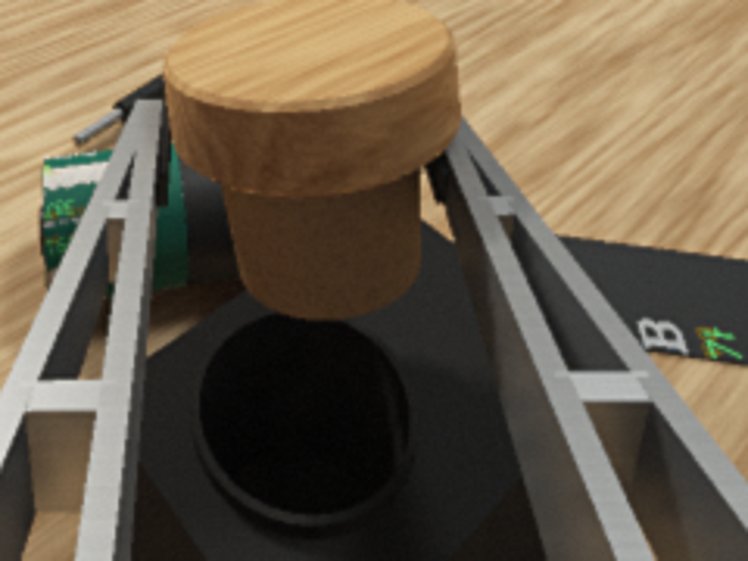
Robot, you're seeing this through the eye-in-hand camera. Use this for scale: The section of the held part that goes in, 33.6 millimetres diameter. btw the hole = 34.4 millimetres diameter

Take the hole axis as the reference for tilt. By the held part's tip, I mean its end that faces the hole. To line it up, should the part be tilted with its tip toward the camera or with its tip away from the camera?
Tilt it 12° with its tip away from the camera.

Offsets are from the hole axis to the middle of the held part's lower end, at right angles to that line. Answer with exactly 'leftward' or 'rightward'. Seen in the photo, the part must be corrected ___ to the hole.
leftward

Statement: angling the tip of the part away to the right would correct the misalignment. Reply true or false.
false

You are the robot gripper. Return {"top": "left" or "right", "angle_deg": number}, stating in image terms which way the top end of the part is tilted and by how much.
{"top": "left", "angle_deg": 8}

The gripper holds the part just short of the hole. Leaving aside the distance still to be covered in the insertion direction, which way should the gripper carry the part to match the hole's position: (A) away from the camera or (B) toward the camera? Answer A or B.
B

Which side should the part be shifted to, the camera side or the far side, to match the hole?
The camera side, 10.9 mm.
